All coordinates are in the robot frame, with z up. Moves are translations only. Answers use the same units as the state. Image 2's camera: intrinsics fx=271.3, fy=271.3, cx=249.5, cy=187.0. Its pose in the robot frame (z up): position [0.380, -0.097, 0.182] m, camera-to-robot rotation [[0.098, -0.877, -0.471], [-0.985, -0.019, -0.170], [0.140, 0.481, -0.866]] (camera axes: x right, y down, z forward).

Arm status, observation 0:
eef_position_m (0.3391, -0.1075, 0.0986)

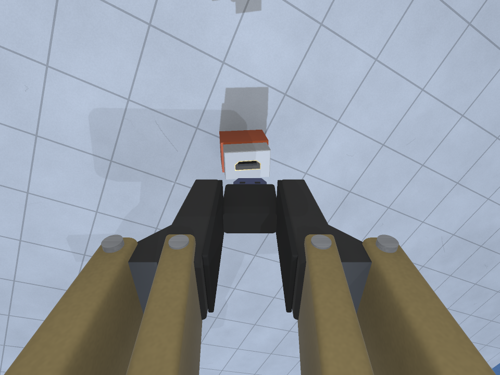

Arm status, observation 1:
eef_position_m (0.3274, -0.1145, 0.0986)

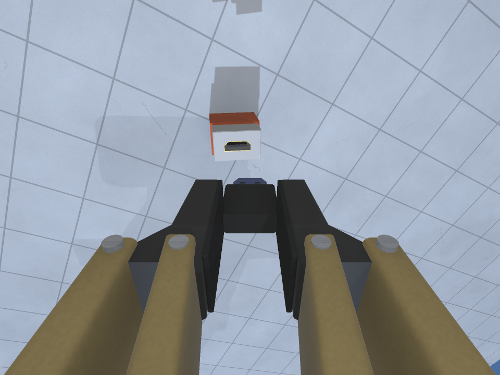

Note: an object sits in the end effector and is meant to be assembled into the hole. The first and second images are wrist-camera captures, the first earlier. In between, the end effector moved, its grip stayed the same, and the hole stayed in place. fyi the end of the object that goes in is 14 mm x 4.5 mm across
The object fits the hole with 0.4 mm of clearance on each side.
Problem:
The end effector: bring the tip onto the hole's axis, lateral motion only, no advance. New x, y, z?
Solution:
(0.3271, -0.1137, 0.0986)
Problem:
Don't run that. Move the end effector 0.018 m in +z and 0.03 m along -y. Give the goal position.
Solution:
(0.3274, -0.1445, 0.1166)
